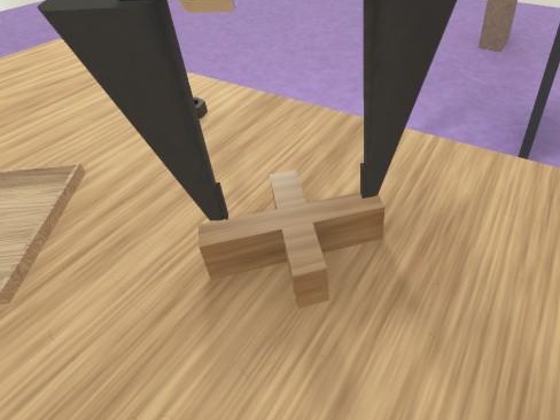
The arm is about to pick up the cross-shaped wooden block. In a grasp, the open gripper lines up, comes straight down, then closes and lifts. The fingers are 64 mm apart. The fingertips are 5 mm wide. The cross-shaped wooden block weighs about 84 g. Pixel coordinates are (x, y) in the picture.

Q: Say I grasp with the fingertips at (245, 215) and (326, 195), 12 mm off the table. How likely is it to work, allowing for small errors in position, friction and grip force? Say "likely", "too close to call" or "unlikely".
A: likely
